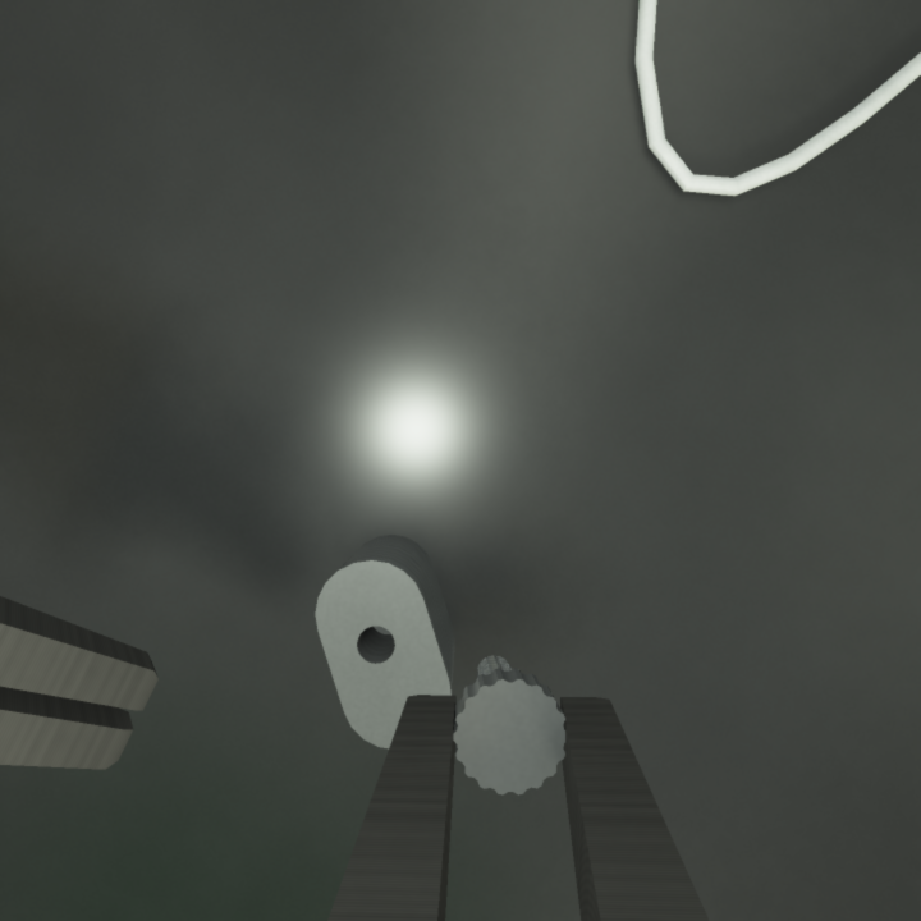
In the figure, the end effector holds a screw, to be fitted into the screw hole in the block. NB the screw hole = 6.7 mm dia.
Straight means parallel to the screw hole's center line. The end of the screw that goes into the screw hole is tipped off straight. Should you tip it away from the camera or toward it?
toward
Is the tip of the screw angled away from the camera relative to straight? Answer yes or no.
yes
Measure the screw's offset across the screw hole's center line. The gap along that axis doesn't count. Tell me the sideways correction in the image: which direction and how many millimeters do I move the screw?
Left, 21 mm
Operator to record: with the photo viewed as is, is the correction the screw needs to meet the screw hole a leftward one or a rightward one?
Leftward
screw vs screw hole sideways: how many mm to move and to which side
21 mm, left
